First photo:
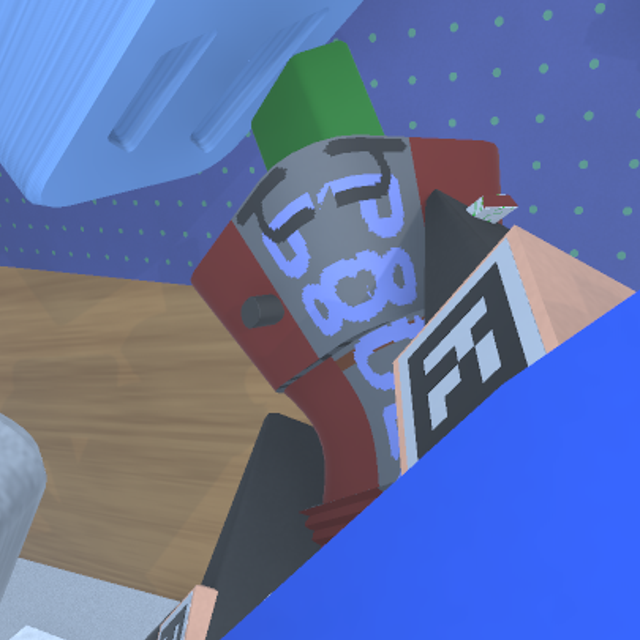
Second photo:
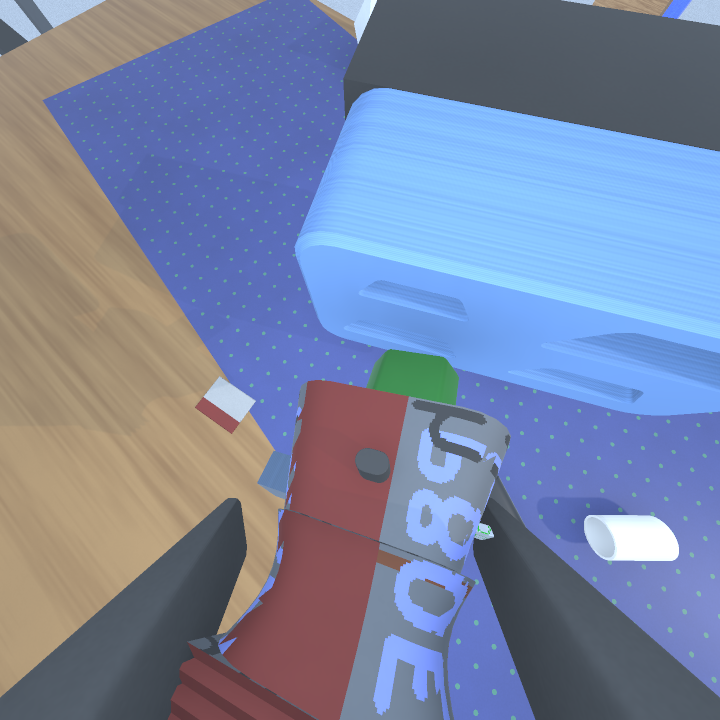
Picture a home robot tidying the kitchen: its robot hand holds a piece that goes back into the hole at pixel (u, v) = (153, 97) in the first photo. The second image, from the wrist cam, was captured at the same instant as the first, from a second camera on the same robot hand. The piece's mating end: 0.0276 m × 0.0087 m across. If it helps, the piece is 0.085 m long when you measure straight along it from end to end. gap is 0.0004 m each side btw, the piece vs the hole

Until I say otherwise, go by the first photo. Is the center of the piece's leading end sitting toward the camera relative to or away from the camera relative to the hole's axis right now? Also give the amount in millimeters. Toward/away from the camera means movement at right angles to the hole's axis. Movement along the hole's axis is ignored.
Away, 18.6 mm
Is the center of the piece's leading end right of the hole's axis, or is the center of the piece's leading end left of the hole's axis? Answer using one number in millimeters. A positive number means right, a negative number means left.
19.2
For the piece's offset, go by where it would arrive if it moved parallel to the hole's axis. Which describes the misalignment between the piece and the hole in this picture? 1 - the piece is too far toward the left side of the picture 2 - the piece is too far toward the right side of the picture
2
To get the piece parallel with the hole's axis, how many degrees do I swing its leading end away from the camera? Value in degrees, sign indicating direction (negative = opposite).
-16
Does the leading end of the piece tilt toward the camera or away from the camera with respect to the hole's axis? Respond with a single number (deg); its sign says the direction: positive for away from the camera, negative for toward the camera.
16
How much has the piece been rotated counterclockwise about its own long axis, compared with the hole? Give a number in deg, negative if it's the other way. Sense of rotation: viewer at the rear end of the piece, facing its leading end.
14
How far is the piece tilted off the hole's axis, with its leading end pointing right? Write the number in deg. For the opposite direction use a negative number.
13
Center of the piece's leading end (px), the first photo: (288, 92)
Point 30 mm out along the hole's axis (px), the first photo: (262, 253)
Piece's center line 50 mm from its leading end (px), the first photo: (383, 340)
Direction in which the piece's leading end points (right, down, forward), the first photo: [-0.33, -0.93, 0.18]
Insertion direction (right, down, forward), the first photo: [-0.58, -0.81, -0.06]
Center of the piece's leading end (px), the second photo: (415, 361)
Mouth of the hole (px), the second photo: (415, 299)
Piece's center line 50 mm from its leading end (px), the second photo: (372, 536)
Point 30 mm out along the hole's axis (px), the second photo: (384, 423)
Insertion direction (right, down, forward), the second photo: [0.27, -0.93, 0.26]
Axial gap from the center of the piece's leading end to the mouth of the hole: 6.5 mm
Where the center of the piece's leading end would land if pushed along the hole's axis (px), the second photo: (420, 342)
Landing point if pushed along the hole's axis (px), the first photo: (267, 63)
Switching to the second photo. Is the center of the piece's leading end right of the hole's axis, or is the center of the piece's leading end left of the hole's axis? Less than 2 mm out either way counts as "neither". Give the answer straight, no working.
Right
